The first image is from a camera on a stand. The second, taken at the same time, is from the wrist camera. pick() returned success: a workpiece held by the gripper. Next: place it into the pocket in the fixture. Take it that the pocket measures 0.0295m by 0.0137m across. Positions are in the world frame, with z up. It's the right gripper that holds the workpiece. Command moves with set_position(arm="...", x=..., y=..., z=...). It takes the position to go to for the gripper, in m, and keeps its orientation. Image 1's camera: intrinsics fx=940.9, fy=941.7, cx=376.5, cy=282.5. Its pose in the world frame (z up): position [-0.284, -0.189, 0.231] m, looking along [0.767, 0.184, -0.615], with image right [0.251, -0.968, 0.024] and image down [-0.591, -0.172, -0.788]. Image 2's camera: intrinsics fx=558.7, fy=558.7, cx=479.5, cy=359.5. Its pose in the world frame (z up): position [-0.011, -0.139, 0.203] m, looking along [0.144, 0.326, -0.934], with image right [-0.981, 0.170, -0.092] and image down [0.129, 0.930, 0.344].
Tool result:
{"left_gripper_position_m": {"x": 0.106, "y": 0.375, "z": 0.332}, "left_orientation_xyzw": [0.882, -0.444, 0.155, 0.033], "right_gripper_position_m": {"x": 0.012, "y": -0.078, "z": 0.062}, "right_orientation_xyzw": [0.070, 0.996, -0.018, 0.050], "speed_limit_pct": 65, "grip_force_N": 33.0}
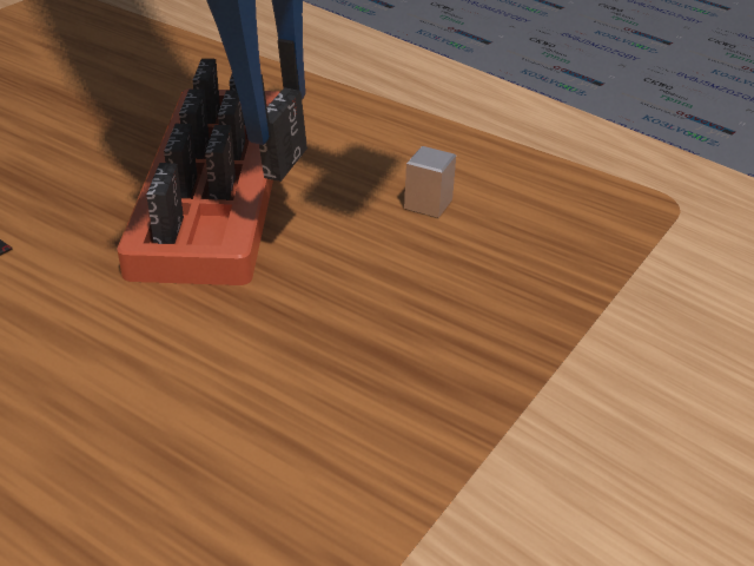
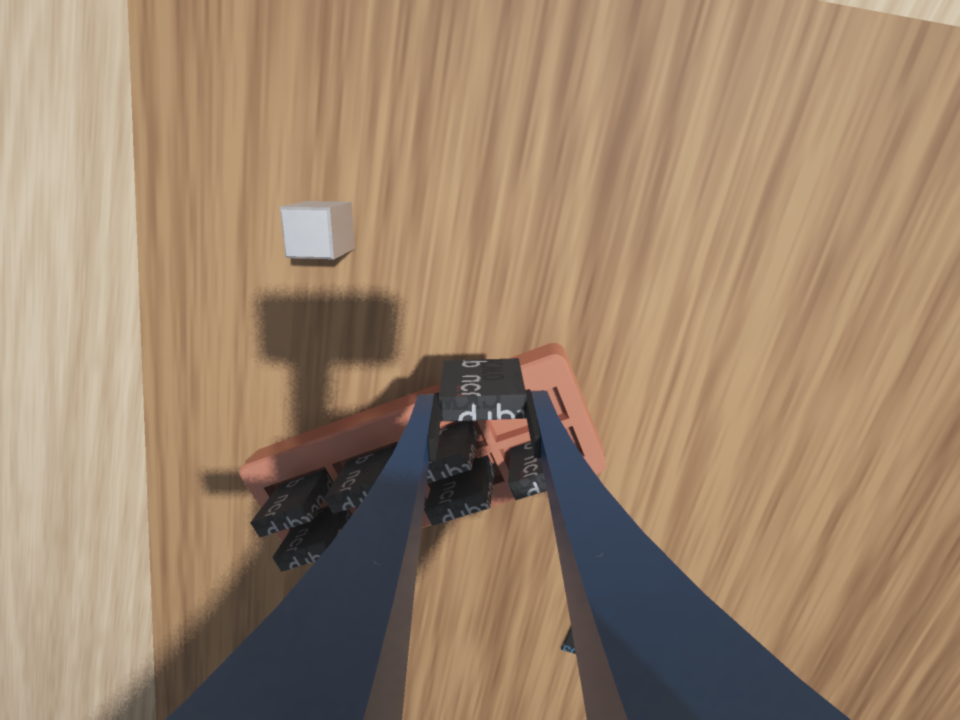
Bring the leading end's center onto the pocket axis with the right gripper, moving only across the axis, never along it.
set_position(arm="right", x=0.003, y=-0.048, z=0.062)
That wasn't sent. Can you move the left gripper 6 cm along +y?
set_position(arm="left", x=0.106, y=0.435, z=0.332)
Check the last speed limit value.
65%
